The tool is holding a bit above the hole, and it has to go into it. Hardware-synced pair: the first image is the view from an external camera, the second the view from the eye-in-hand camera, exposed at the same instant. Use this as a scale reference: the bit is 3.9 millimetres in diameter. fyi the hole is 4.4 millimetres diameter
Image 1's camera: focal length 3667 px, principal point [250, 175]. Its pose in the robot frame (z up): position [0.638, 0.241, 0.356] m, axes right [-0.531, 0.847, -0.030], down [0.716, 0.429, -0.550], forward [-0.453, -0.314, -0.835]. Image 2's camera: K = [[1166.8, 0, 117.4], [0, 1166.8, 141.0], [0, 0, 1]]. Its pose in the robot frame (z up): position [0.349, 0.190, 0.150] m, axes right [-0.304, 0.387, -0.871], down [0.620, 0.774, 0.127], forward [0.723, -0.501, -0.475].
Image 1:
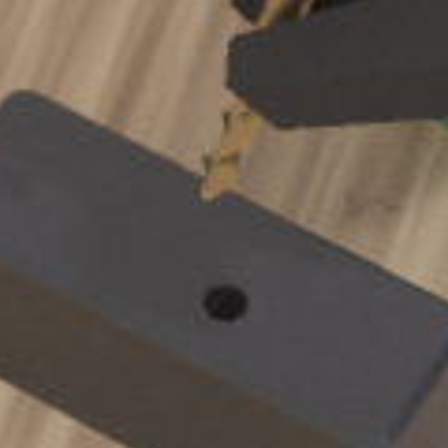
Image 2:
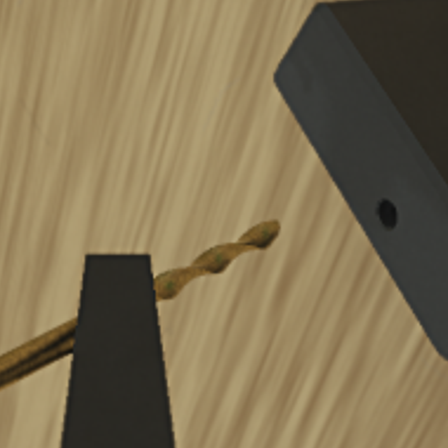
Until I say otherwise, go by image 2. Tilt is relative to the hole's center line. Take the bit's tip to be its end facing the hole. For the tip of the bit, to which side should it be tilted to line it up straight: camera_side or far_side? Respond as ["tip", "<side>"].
["tip", "camera_side"]
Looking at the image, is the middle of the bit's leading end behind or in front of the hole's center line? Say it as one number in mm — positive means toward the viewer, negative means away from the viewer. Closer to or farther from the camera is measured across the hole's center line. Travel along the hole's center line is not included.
-0.2
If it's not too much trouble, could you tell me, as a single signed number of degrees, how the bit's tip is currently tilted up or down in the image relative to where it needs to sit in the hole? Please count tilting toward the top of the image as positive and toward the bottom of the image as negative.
+12°
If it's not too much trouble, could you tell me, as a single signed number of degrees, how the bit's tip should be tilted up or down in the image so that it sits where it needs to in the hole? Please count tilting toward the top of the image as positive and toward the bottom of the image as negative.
-12°
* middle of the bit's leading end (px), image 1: [211, 184]
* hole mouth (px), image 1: [225, 301]
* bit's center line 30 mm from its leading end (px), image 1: [272, 40]
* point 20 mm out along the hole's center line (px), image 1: [218, 197]
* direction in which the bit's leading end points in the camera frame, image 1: [-0.20, 0.45, 0.87]
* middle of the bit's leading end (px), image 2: [274, 230]
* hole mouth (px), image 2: [386, 214]
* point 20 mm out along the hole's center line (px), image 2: [282, 236]
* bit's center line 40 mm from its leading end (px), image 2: [67, 338]
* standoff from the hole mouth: 21.0 mm
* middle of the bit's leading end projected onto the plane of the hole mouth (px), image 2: [383, 208]
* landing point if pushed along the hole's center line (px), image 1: [219, 294]
